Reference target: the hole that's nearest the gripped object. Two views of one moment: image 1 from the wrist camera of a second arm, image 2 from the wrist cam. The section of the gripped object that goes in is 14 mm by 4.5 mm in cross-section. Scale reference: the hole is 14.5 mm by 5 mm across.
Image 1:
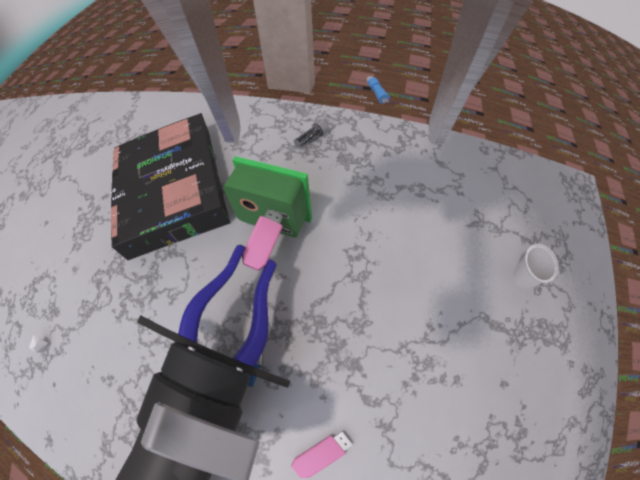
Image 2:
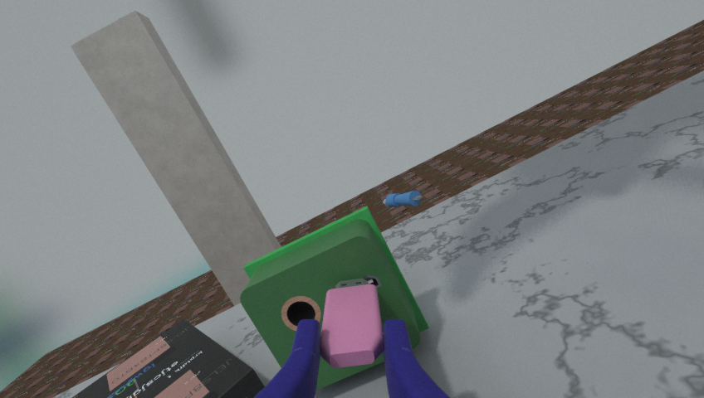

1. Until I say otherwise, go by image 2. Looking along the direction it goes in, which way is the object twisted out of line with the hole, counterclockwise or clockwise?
It's twisted 19° clockwise out of line.

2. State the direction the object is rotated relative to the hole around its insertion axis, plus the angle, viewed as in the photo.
clockwise, 19°

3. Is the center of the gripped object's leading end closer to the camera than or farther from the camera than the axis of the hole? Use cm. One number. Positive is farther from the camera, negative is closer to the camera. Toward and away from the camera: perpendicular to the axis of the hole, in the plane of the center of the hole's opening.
-0.2

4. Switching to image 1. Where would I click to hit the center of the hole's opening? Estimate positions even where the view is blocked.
(279, 213)

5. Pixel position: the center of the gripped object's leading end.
(275, 213)

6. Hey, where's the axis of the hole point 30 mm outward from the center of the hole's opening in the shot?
(265, 244)

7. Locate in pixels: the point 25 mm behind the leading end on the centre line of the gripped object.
(263, 238)

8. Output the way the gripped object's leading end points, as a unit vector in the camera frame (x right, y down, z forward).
[0.32, -0.84, 0.44]

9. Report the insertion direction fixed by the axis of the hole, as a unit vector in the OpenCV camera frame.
[0.33, -0.84, 0.44]

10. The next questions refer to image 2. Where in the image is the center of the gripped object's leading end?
(351, 284)

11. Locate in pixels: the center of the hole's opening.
(361, 286)

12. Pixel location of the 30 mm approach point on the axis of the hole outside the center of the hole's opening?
(361, 324)

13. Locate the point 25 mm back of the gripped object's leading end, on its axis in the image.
(351, 314)

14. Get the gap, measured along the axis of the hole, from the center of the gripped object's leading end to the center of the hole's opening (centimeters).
0.2

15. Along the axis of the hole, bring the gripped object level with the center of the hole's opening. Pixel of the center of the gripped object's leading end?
(352, 281)

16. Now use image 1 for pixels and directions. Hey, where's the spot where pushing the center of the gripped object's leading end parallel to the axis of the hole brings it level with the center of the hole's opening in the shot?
(276, 210)
